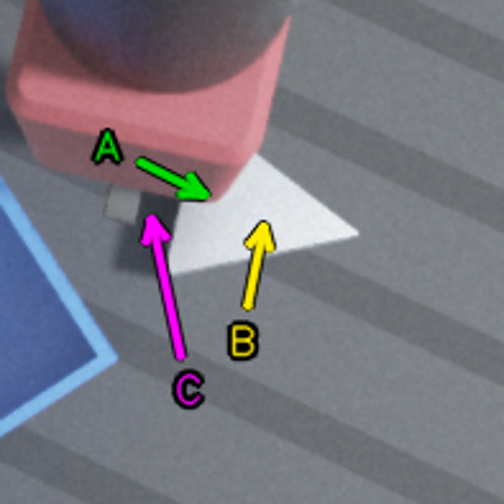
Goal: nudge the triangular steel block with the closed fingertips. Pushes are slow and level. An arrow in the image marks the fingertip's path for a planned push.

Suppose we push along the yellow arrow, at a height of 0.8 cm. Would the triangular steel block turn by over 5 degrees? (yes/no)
yes
